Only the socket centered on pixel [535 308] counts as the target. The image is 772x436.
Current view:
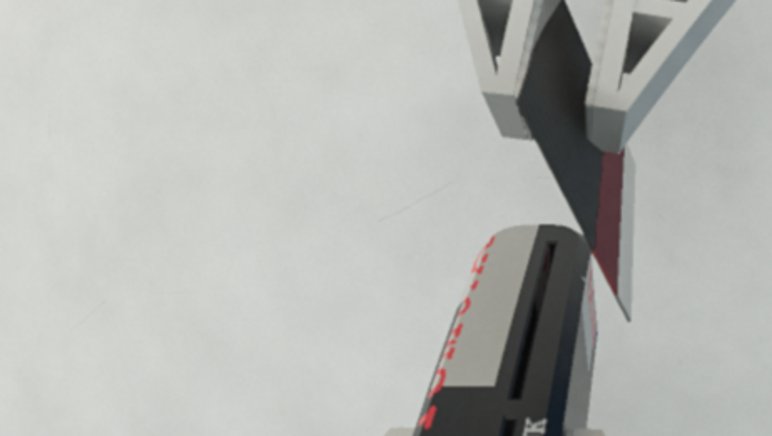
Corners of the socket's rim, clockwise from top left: [548, 242], [555, 242], [519, 395], [510, 395]
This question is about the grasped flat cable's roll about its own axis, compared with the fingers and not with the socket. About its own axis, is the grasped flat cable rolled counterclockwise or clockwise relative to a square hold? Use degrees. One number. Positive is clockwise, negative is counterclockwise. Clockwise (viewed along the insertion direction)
-4
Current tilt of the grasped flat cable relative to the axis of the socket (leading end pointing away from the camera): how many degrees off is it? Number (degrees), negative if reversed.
6
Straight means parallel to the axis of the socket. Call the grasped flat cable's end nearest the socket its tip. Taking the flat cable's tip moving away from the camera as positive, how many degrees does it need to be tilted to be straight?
-6°
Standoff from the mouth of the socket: 6 mm
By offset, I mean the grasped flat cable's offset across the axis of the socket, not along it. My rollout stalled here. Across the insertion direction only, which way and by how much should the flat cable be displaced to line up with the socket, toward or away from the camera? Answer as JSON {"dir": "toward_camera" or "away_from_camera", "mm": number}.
{"dir": "toward_camera", "mm": 4}
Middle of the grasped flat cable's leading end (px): [632, 232]
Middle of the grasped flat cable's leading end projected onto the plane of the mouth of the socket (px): [633, 276]
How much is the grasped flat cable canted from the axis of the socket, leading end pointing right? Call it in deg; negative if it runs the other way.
18
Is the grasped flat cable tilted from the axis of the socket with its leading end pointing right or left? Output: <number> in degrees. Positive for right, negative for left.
18
